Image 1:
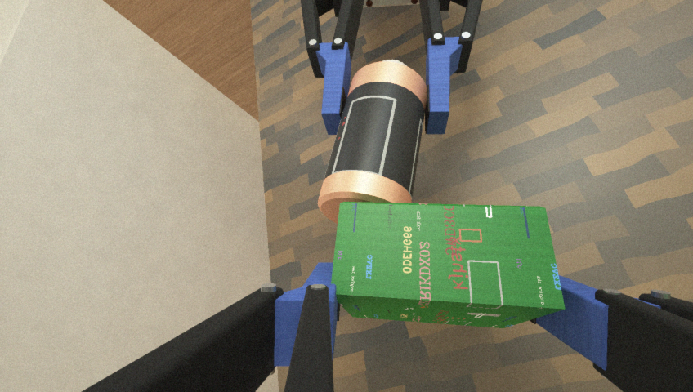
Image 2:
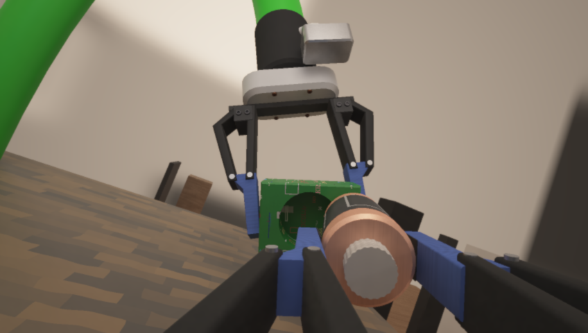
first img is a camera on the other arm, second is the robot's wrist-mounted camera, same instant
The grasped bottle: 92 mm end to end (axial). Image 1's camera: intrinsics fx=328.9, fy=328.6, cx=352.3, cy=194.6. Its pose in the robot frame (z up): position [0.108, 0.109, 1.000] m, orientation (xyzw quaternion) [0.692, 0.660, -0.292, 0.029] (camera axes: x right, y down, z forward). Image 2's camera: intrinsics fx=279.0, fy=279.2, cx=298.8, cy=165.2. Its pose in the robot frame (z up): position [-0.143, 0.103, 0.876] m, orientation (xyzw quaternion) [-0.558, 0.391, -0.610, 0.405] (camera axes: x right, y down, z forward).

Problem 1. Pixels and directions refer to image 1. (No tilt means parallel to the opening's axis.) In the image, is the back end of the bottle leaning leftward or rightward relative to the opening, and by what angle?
Rightward, 7°
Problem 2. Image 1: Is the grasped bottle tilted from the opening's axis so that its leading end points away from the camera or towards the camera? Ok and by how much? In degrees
0°
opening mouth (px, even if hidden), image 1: (431, 229)
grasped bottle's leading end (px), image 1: (361, 217)
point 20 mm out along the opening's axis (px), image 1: (430, 190)
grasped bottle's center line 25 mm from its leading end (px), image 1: (371, 171)
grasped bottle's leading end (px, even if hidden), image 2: (353, 221)
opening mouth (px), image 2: (309, 222)
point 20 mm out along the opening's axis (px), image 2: (310, 229)
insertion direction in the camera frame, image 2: [-0.01, -0.03, 1.00]
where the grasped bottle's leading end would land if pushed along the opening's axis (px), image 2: (352, 220)
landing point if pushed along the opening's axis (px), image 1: (361, 225)
